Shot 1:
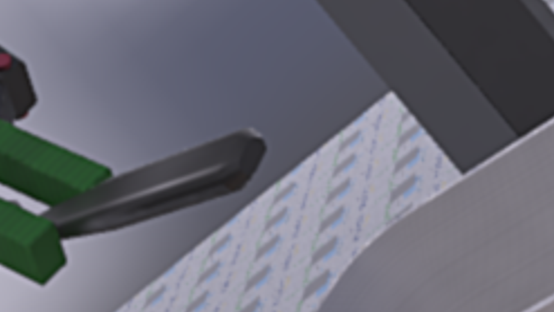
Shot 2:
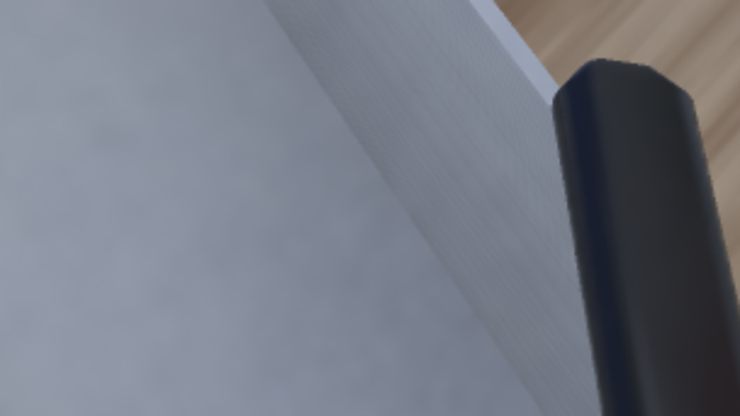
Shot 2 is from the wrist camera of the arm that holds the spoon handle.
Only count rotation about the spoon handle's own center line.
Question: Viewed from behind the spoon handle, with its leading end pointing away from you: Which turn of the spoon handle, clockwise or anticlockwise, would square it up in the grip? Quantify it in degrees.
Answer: Anticlockwise, 16.5 deg
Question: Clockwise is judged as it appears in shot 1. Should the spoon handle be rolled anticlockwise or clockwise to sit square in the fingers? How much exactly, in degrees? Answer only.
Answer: Clockwise, 16.5 deg
